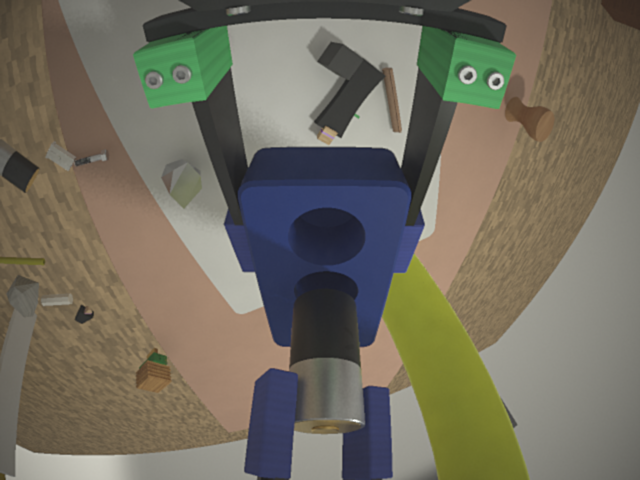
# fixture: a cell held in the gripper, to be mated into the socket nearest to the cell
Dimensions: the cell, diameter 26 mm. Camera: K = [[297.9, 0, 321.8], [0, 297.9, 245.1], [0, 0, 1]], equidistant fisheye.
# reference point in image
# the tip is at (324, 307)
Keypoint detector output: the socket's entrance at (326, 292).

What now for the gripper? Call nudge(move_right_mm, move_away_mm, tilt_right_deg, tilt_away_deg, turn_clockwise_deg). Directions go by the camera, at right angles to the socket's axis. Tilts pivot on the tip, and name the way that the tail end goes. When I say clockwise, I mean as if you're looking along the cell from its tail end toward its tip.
nudge(0.6, 0.3, 0, 0, 0)
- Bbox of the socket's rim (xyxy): [294, 271, 358, 310]
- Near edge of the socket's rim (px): (326, 271)
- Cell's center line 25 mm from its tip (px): (325, 362)
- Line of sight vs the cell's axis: 55°
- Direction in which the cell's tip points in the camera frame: [0.00, -0.68, 0.73]
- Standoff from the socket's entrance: 8.0 mm
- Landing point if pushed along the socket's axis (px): (324, 292)
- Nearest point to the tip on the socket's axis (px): (326, 307)
